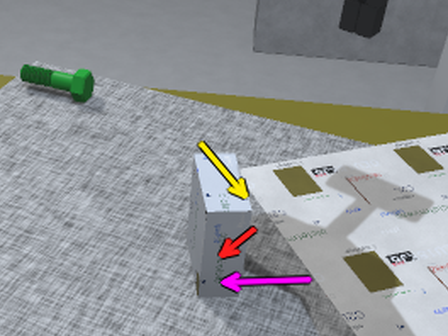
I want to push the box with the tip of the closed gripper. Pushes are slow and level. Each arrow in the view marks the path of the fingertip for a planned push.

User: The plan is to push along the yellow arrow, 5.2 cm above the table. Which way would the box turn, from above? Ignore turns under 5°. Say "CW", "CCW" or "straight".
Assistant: CW
